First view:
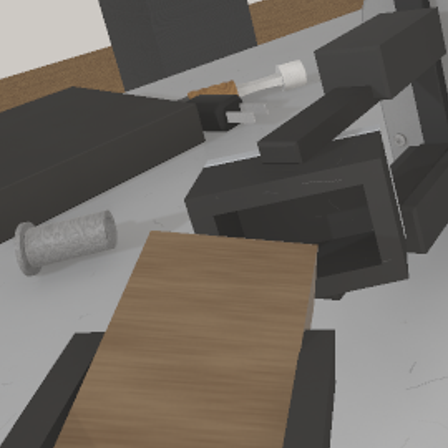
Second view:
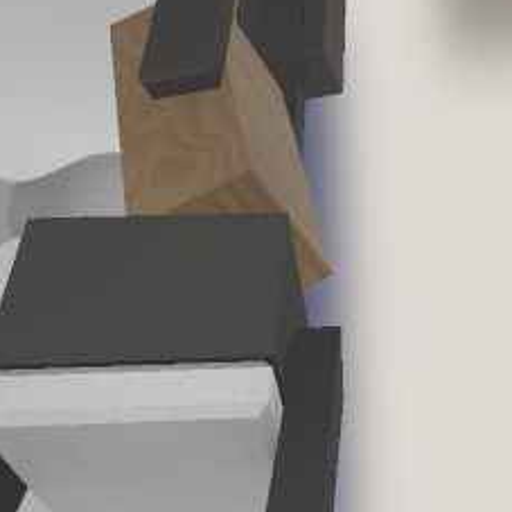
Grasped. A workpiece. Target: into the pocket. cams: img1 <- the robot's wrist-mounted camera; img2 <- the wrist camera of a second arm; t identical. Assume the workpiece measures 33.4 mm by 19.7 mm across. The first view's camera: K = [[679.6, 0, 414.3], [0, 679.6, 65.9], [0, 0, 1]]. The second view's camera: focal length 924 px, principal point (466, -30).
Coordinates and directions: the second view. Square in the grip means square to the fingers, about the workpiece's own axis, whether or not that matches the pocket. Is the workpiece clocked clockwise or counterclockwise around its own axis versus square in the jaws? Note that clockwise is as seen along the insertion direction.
Clockwise
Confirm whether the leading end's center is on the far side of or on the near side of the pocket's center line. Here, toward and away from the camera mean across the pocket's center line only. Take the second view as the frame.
Far side
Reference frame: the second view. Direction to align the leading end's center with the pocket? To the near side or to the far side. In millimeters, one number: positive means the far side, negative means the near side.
-10.1
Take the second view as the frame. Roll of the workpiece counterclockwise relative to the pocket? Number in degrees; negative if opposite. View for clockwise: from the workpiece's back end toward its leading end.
-18
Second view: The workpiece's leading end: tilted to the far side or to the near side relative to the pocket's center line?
Near side
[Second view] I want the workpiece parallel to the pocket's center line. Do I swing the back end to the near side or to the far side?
Near side
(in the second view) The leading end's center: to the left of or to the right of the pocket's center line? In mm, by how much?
Right, 5.9 mm
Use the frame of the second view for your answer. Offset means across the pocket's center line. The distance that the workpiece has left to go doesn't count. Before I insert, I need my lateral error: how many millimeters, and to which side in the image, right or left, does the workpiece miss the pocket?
5.9 mm, right
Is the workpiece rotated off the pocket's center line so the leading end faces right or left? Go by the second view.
Right
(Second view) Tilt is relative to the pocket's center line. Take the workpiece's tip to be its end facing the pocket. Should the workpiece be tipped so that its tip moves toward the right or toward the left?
Its tip should move toward the left.
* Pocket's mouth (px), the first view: (299, 240)
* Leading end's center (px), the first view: (236, 268)
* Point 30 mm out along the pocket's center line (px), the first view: (282, 320)
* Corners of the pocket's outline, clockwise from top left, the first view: (213, 215), (362, 184), (382, 264), (238, 295)
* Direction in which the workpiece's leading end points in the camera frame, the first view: [0.01, -0.54, 0.84]
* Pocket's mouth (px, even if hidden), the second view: (190, 301)
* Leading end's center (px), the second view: (238, 253)
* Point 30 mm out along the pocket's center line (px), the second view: (220, 126)
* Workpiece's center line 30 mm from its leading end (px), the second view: (213, 122)
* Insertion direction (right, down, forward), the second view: [0.05, 0.70, -0.72]
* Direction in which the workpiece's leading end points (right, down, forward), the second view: [0.34, 0.57, -0.75]
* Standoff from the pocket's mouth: 13.3 mm
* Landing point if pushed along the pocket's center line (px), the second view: (227, 336)
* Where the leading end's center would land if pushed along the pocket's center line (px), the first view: (248, 236)
